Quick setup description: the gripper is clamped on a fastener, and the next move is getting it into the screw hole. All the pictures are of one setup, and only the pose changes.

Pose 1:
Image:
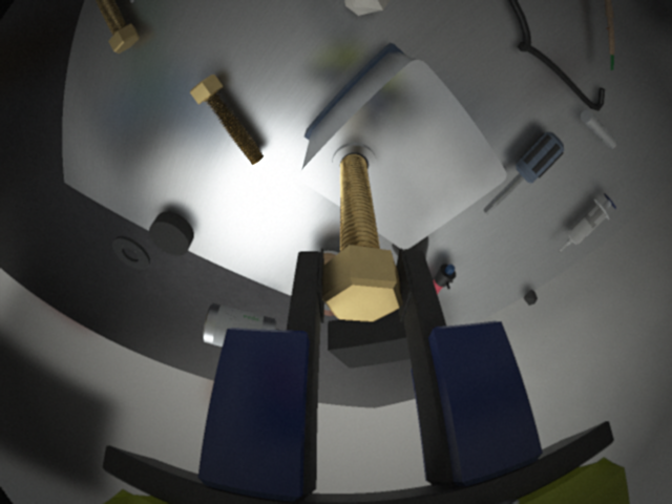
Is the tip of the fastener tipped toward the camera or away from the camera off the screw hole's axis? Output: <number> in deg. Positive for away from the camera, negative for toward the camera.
0
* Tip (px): [353, 165]
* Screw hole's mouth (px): [354, 165]
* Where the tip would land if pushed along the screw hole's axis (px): [353, 165]

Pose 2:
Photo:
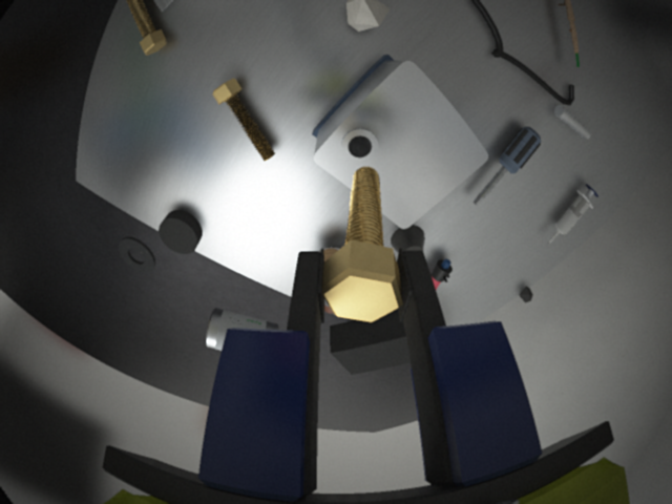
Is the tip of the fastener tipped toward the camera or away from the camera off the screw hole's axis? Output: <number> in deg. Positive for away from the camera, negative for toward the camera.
2
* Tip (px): [366, 177]
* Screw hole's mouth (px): [360, 146]
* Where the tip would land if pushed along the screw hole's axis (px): [360, 156]

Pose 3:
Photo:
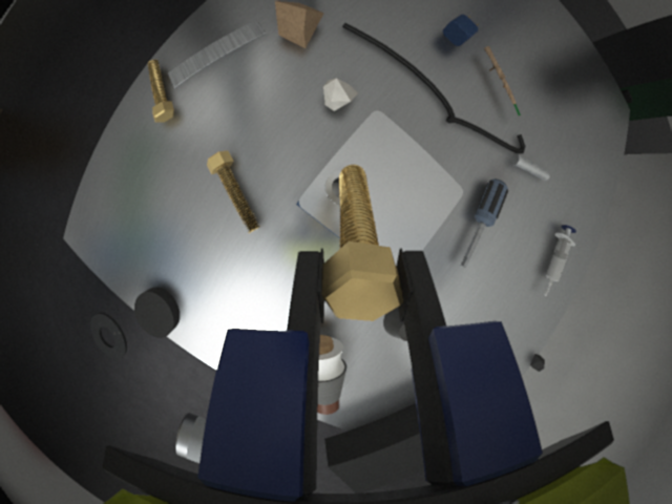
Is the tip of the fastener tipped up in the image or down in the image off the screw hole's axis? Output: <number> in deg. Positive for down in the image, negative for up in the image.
-32
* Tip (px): [352, 175]
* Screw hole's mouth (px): [342, 187]
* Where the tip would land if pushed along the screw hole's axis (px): [343, 181]

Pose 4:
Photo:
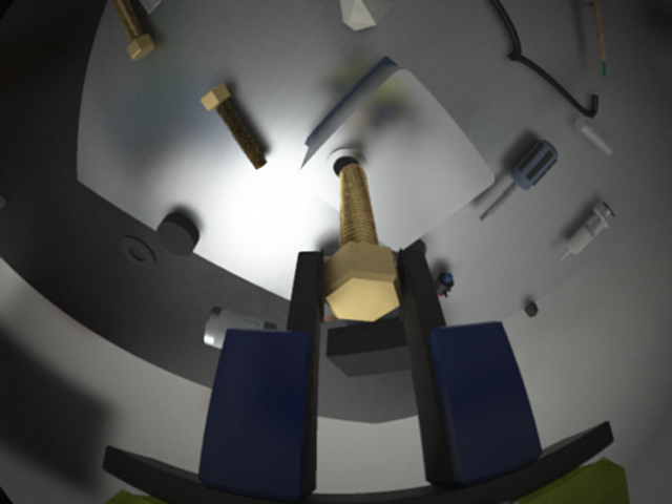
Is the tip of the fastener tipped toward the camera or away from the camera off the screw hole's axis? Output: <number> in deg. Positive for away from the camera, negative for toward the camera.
2
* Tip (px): [352, 175]
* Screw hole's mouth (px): [346, 167]
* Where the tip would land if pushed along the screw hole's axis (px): [352, 167]

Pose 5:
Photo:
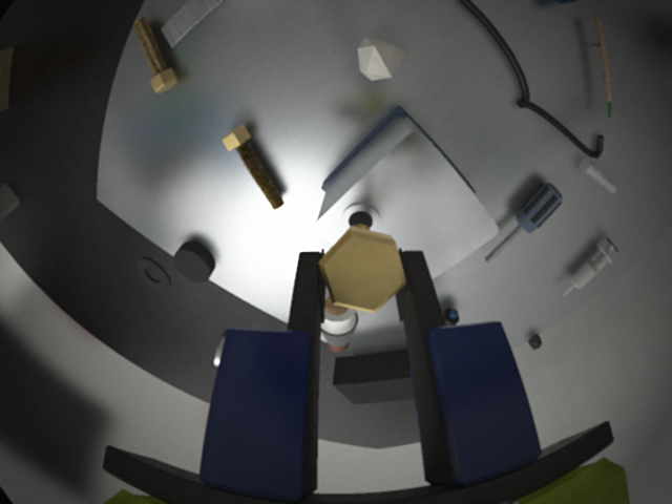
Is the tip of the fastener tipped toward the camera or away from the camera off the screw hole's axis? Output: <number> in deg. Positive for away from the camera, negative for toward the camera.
28
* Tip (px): [360, 235]
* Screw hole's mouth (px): [360, 221]
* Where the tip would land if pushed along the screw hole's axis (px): [360, 225]

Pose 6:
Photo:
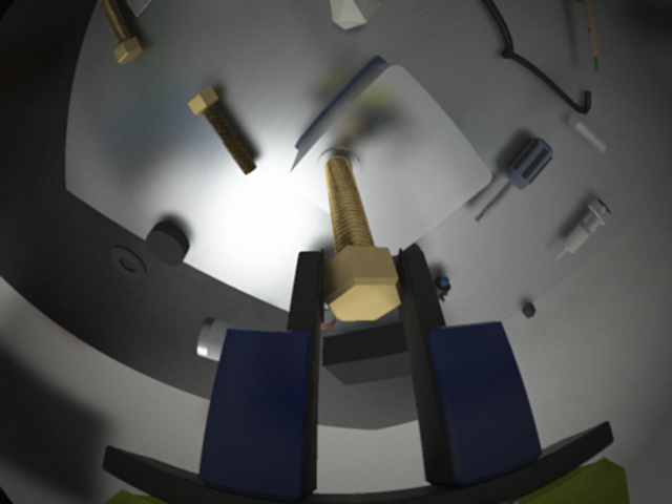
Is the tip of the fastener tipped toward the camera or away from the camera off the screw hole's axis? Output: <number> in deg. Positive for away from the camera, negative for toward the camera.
-4
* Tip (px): [337, 167]
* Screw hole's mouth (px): [338, 168]
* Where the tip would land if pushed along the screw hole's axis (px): [337, 164]

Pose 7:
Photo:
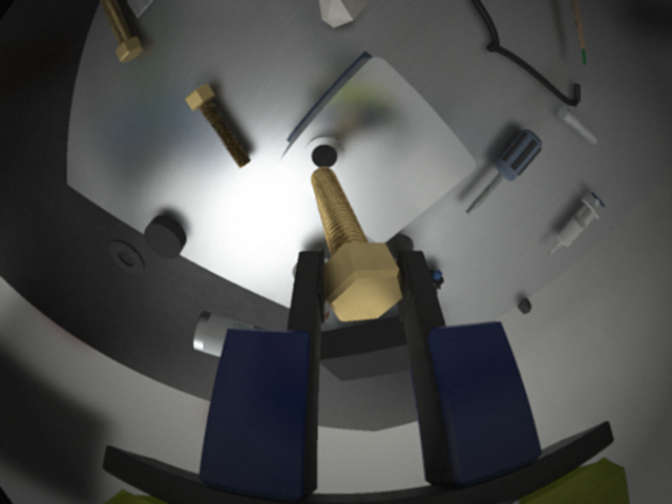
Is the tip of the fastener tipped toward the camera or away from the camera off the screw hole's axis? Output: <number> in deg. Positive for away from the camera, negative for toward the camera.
3
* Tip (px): [323, 178]
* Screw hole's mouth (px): [324, 156]
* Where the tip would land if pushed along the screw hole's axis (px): [324, 166]

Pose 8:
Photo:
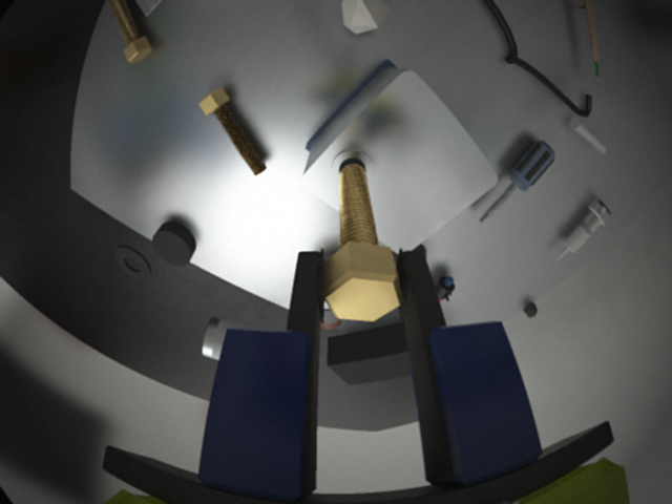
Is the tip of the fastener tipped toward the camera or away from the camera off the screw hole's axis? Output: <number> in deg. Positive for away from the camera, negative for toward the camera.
0
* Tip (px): [352, 175]
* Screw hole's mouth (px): [352, 170]
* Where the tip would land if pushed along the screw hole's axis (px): [352, 170]
